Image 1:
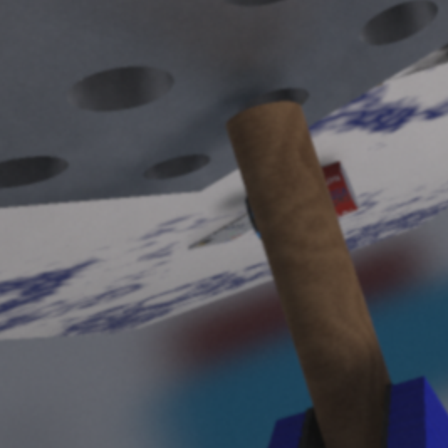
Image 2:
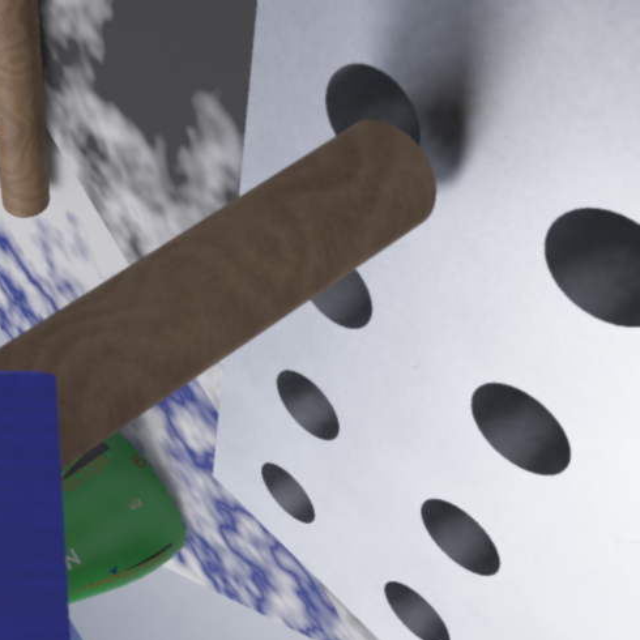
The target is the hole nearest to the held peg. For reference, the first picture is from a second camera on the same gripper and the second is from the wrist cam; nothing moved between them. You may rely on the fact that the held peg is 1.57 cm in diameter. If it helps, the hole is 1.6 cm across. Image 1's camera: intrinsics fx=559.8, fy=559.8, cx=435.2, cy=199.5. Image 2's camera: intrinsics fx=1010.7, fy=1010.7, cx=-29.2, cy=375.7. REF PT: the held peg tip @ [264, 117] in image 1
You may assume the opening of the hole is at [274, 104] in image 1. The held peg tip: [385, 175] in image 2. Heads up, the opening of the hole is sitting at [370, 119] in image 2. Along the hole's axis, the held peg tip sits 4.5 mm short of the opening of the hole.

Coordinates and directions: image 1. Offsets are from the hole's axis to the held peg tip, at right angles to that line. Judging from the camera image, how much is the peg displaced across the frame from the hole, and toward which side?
3 mm toward the left

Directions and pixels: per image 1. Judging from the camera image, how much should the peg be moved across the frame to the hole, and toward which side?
3 mm toward the right

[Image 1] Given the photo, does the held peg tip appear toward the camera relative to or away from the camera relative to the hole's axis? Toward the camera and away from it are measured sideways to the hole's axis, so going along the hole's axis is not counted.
Toward

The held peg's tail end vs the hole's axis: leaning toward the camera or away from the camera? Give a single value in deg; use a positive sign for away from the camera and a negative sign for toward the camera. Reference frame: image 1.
1

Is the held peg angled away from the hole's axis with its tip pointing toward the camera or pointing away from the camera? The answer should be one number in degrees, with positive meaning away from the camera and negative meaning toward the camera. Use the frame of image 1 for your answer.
-1
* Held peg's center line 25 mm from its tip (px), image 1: [300, 231]
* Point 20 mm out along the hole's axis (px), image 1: [304, 188]
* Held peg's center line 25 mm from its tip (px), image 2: [242, 268]
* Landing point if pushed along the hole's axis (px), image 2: [410, 158]
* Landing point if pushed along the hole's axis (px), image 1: [257, 97]

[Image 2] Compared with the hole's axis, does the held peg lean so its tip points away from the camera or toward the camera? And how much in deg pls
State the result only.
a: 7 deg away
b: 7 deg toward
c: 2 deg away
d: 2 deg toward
c

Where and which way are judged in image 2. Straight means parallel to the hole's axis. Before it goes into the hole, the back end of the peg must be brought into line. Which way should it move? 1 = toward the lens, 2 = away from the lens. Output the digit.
2
